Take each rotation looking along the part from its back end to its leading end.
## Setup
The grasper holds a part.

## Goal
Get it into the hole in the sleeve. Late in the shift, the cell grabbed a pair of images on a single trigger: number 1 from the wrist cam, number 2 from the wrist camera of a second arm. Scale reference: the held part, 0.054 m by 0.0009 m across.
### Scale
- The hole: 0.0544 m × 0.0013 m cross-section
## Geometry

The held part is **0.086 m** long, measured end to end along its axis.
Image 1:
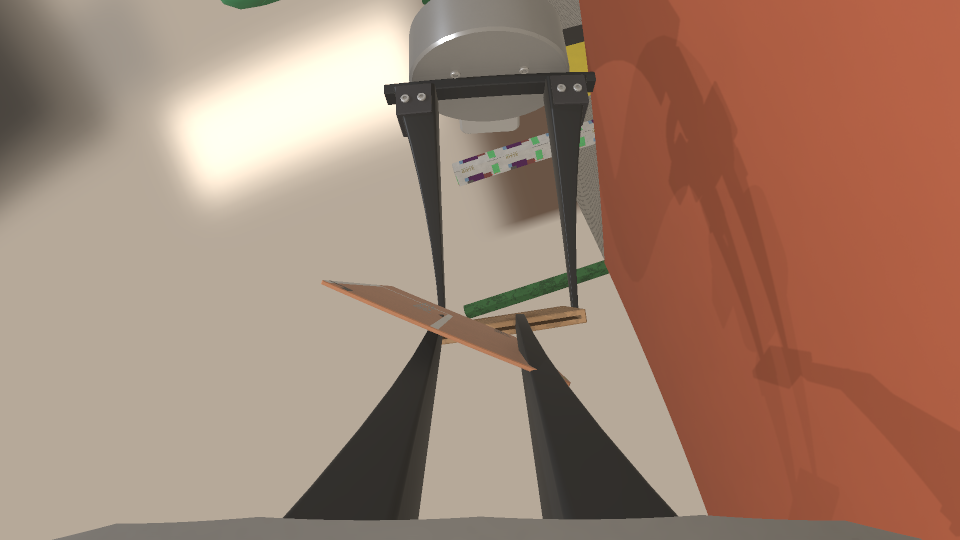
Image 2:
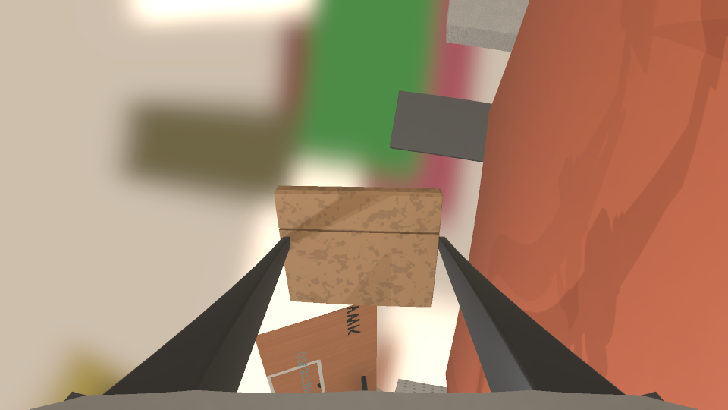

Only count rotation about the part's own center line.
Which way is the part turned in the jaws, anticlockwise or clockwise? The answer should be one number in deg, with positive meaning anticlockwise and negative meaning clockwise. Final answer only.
-23
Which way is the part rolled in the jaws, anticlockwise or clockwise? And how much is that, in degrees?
clockwise, 23°
